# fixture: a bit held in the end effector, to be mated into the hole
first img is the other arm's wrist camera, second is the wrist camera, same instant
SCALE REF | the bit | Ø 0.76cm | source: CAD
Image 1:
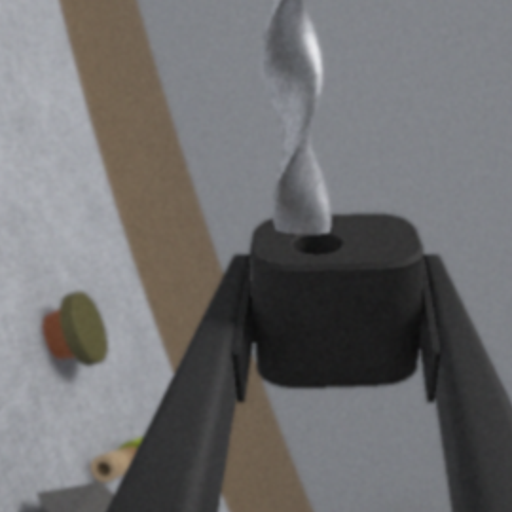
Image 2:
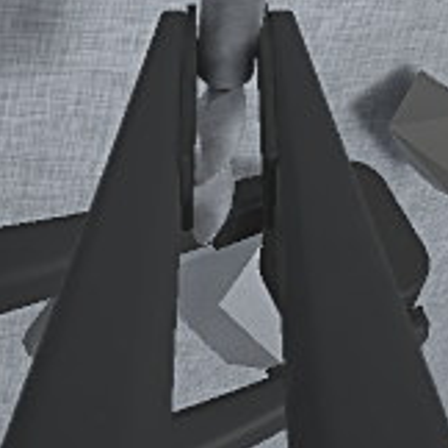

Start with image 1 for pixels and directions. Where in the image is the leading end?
x=302, y=229
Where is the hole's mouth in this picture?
x=317, y=243
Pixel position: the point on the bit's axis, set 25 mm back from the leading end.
x=289, y=36
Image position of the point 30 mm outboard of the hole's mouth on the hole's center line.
x=314, y=62
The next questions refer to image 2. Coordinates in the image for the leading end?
x=202, y=224
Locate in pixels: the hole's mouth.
x=326, y=223
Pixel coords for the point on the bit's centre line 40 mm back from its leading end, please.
x=225, y=58
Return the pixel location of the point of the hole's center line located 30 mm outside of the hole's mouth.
x=348, y=128
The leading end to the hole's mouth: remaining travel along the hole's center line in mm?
11.8 mm
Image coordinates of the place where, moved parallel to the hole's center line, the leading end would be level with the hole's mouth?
x=201, y=256
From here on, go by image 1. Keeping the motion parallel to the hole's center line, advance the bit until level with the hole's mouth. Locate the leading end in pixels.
x=304, y=308
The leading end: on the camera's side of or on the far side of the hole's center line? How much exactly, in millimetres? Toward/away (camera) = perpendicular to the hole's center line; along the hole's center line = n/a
camera's side, 21.4 mm
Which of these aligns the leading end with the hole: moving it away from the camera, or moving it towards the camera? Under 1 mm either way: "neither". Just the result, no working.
away
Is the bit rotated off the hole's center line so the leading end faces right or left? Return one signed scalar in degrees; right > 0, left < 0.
2.5
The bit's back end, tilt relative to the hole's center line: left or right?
left
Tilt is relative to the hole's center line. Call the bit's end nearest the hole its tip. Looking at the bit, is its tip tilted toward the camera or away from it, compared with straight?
toward
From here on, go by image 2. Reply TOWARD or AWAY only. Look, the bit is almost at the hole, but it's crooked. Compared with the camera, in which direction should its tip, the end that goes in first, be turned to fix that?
AWAY
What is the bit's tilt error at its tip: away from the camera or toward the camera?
The tip is off by 4.5° toward the camera.
